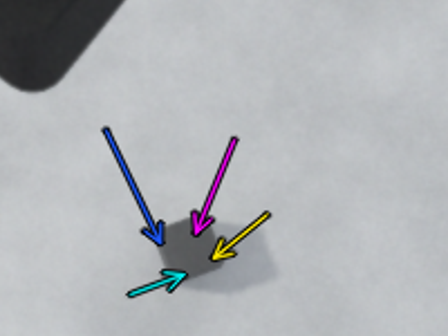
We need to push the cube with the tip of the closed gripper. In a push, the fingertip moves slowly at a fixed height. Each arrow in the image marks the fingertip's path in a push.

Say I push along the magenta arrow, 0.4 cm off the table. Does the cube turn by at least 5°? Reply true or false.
false

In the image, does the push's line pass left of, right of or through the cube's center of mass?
Through it

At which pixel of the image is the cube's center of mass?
(188, 249)

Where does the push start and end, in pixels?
From (234, 139) to (196, 232)
